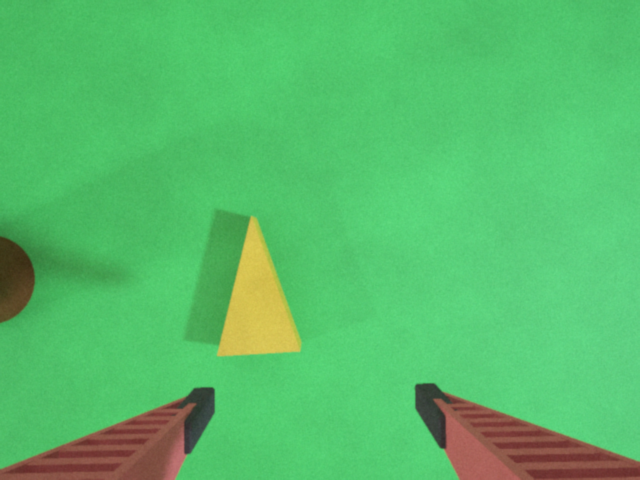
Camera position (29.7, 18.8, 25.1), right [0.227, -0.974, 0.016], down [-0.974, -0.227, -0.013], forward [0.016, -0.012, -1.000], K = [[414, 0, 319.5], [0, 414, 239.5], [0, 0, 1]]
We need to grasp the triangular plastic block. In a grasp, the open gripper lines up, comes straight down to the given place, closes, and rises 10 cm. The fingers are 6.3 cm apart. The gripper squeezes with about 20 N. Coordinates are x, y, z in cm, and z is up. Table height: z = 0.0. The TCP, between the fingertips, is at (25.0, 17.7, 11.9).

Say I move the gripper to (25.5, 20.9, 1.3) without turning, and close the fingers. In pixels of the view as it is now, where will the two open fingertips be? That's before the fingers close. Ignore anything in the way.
(205, 309) and (315, 308)

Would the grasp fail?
No
